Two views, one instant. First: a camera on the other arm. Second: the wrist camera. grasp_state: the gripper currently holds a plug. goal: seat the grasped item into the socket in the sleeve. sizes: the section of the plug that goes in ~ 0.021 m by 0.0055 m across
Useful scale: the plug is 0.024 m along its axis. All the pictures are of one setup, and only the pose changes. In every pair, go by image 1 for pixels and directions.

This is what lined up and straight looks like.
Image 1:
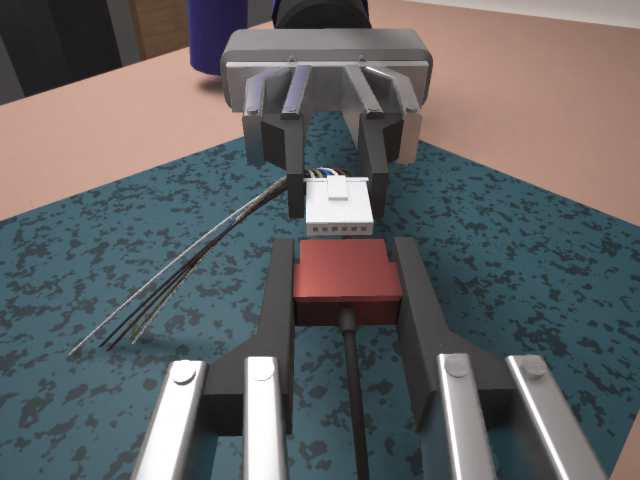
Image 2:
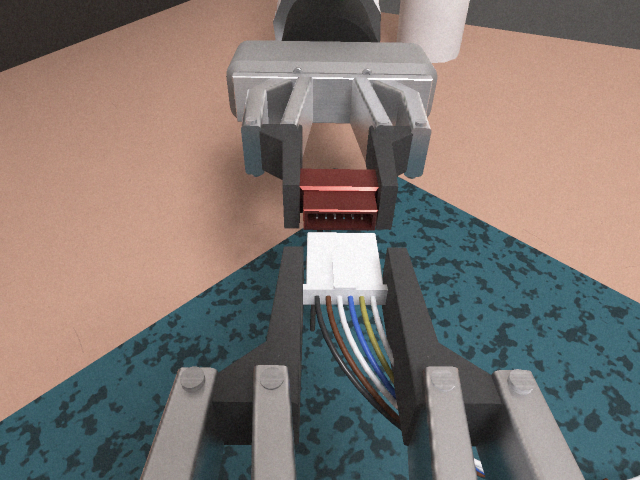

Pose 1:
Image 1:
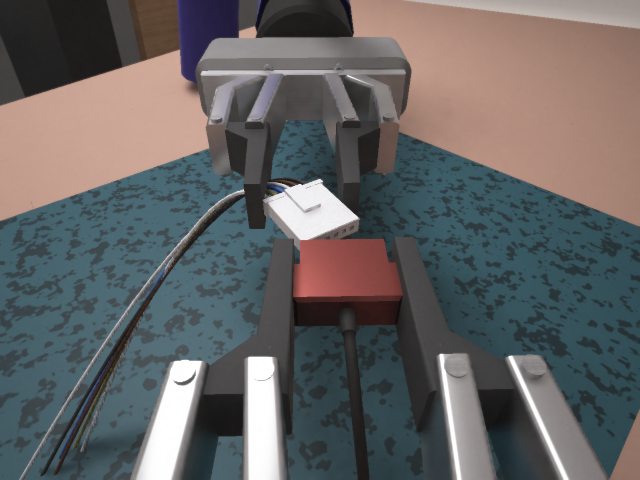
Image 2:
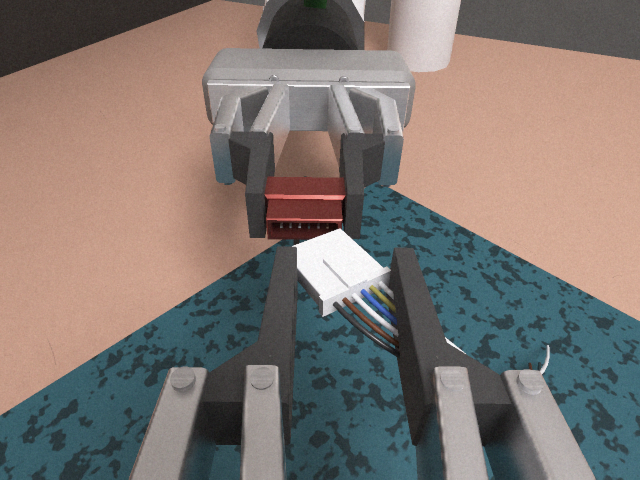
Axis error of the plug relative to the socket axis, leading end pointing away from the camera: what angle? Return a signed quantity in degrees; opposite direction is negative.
5
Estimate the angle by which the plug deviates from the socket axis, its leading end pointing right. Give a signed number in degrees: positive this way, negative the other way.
31

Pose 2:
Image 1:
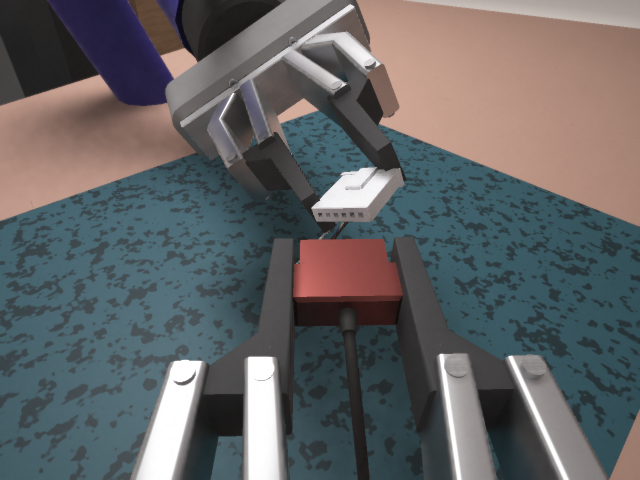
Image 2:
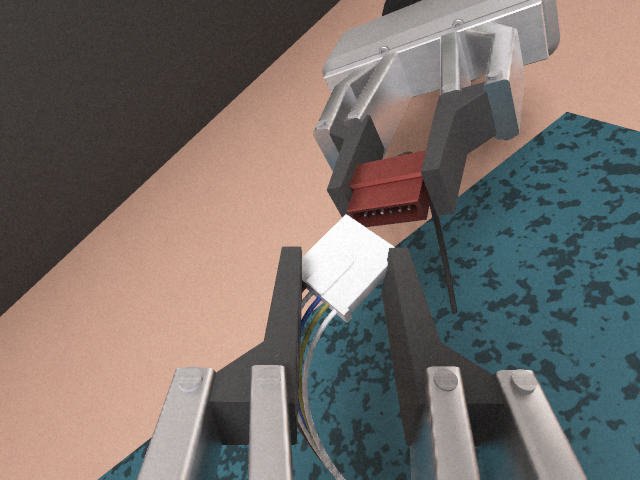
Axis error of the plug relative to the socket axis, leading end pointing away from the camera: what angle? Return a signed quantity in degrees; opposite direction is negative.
-4
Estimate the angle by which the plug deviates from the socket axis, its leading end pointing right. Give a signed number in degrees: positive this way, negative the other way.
-31

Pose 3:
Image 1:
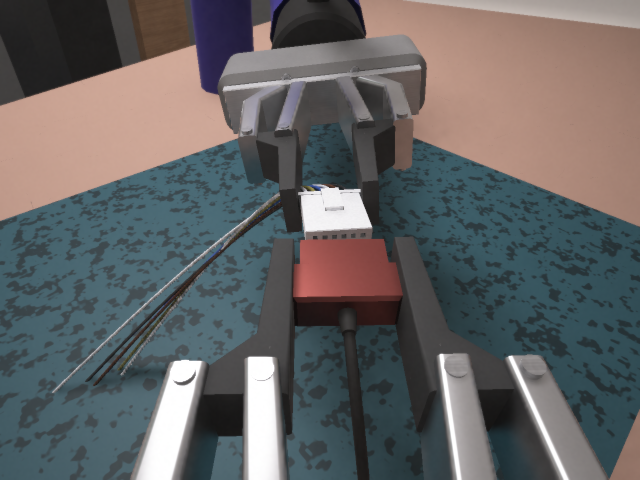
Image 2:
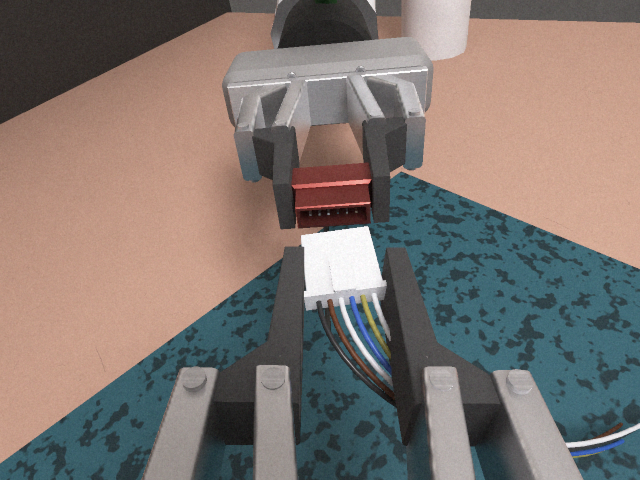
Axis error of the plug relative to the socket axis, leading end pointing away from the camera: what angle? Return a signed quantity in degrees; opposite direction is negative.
-5
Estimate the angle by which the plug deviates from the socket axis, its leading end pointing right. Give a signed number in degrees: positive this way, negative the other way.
6

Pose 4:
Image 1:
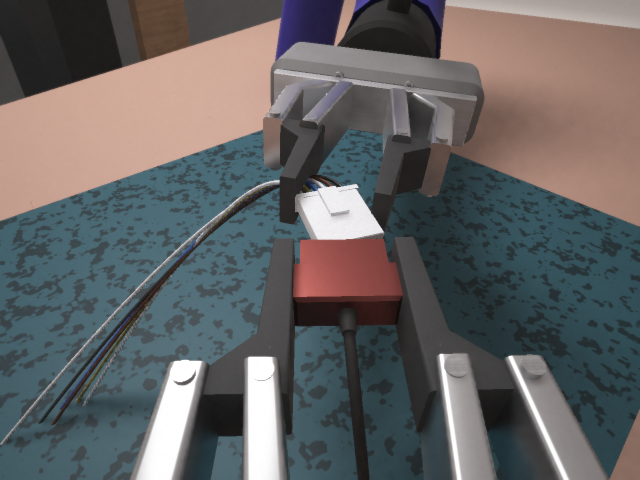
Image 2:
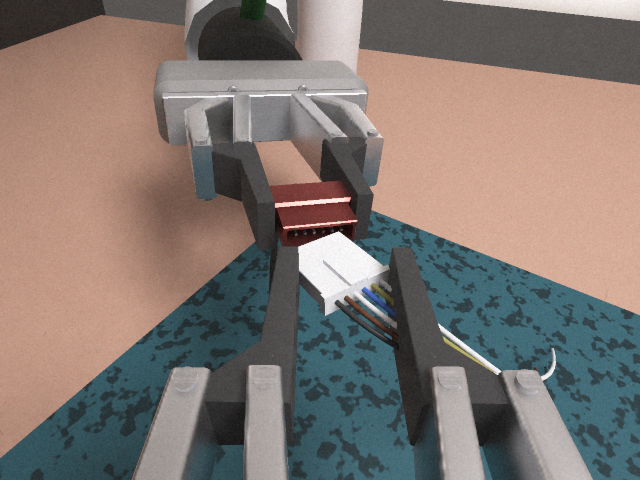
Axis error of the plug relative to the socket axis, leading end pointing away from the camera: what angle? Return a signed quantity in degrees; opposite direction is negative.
7
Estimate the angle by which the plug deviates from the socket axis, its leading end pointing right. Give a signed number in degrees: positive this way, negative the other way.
18
